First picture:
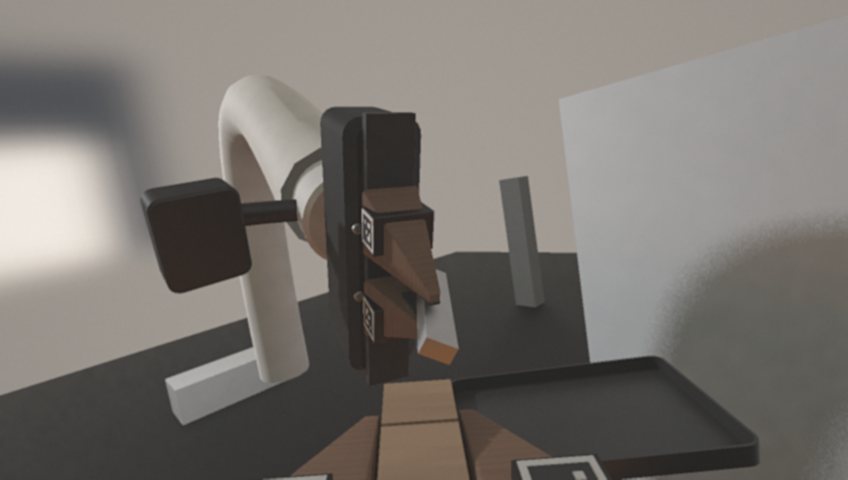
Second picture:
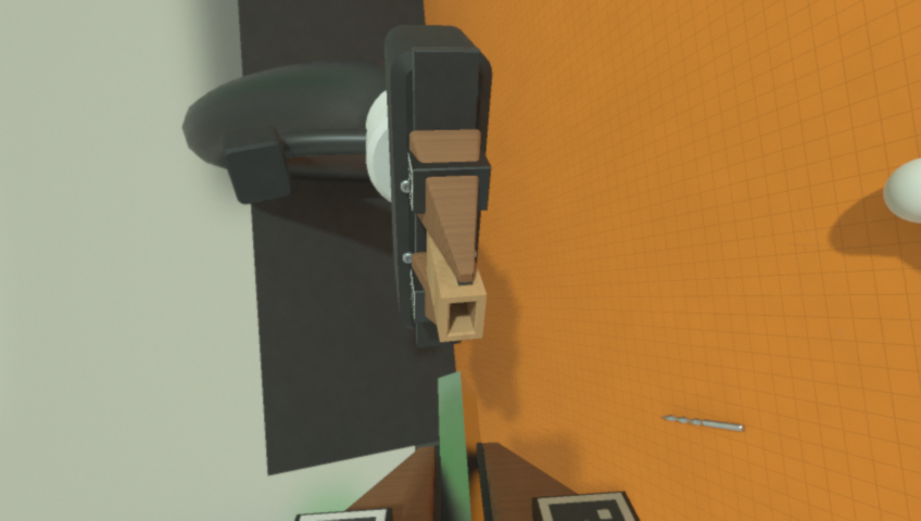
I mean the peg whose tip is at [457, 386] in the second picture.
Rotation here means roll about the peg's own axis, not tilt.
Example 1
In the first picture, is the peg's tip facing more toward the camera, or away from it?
toward

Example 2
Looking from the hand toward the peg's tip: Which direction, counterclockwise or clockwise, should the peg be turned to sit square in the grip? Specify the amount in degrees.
clockwise, 22.1 deg

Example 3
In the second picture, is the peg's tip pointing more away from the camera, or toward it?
away

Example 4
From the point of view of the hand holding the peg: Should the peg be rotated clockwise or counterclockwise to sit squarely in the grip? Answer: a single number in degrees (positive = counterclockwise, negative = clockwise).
-22.1

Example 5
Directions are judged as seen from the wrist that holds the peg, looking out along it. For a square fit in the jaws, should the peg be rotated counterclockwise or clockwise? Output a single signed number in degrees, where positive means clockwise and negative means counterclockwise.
+22.1
